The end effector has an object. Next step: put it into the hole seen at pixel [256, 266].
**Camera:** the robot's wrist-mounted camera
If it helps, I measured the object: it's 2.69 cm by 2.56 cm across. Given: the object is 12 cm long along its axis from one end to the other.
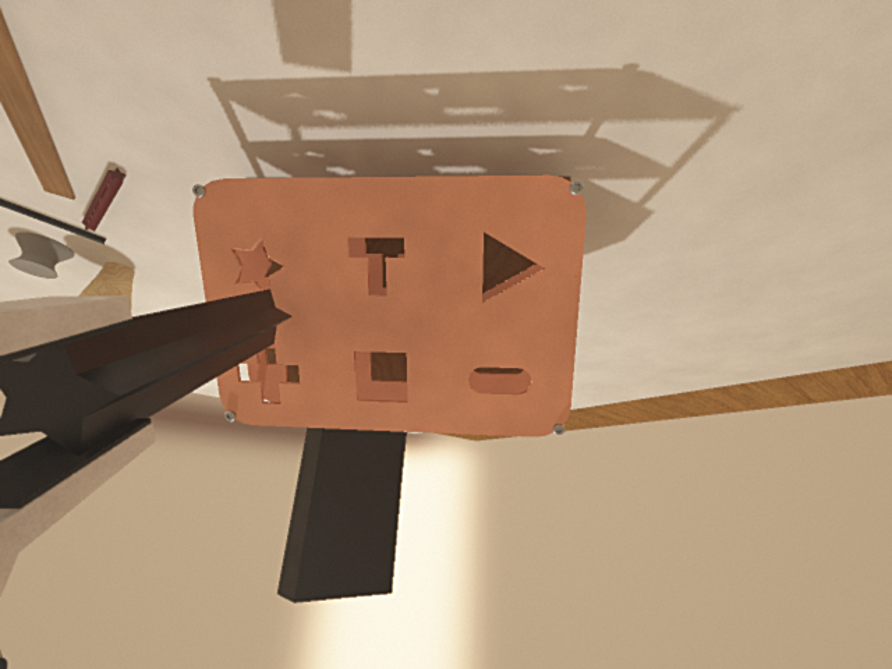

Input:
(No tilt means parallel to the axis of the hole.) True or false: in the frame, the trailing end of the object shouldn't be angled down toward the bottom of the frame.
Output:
False

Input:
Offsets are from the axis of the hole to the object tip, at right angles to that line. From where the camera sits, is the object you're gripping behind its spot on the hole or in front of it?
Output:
In front

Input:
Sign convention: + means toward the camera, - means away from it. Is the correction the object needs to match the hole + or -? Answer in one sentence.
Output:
The correction is -.

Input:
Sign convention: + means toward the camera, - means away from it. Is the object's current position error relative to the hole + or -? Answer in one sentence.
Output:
The error is +.

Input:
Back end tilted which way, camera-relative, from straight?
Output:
Toward the camera.

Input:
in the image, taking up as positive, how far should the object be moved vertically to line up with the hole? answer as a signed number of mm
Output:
+24.3 mm

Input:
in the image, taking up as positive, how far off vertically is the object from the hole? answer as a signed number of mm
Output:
-24.3 mm
